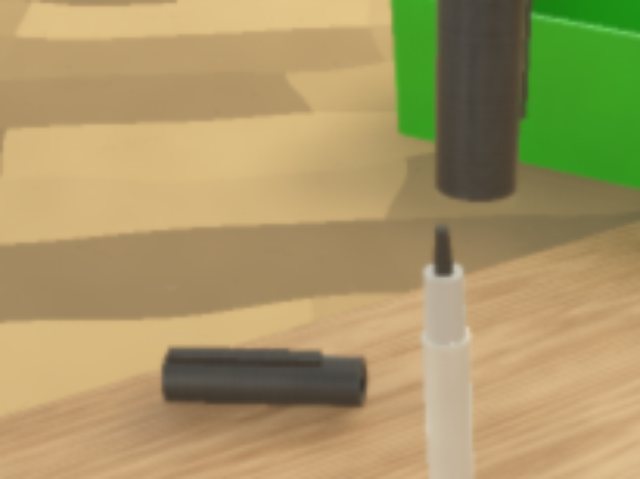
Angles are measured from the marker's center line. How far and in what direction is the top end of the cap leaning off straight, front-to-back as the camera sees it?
7° away from the camera
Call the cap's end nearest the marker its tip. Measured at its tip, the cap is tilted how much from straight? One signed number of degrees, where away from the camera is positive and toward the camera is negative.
-7°
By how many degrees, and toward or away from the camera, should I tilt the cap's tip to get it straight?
7 degrees, away from the camera.
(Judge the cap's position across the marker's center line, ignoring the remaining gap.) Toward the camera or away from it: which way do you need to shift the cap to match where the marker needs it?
Away
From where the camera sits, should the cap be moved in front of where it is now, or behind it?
behind
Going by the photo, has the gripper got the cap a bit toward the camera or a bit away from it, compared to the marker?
A bit toward the camera, 15.1 mm.
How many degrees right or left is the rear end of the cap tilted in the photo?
3° right.
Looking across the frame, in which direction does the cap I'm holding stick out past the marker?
To the right.
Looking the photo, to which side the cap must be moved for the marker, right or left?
Left
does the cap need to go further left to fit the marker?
yes
